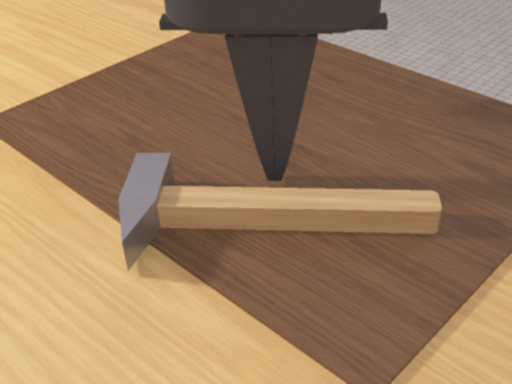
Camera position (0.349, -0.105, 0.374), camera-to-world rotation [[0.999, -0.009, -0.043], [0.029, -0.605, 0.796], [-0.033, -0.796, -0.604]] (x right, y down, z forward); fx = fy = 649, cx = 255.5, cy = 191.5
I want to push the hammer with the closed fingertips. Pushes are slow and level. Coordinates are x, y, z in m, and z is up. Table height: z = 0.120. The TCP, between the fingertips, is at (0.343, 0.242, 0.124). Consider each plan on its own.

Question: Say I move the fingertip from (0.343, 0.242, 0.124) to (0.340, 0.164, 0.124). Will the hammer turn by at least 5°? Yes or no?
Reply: Yes

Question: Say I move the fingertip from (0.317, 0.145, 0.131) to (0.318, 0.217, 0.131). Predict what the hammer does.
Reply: It slides, and turns counterclockwise by about 30° (seen from above).

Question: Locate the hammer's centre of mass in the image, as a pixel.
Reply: (161, 200)

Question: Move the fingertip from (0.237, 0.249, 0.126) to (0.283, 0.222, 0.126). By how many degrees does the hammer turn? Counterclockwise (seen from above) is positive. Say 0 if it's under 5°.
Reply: -41

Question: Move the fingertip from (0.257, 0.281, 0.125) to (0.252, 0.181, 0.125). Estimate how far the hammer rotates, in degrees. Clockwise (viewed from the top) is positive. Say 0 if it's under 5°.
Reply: -42

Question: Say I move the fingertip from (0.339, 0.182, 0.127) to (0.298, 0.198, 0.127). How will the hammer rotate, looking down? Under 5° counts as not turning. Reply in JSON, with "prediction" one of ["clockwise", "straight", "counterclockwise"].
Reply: {"prediction": "counterclockwise"}

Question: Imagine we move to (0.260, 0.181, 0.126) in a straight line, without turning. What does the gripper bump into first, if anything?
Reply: The hammer

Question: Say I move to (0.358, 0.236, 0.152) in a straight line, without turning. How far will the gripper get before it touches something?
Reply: All the way

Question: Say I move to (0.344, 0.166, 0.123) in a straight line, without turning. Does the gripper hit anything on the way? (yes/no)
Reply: yes

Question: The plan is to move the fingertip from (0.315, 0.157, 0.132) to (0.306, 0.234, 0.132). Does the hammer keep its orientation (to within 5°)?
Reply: No

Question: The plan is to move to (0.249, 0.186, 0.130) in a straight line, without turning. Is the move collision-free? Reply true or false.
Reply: false

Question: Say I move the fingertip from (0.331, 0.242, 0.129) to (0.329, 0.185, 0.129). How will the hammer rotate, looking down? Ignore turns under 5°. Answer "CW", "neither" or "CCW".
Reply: CW

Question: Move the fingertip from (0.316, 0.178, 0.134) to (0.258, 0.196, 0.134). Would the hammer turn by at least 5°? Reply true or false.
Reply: true

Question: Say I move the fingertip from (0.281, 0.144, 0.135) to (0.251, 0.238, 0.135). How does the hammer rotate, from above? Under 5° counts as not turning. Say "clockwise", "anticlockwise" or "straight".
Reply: clockwise
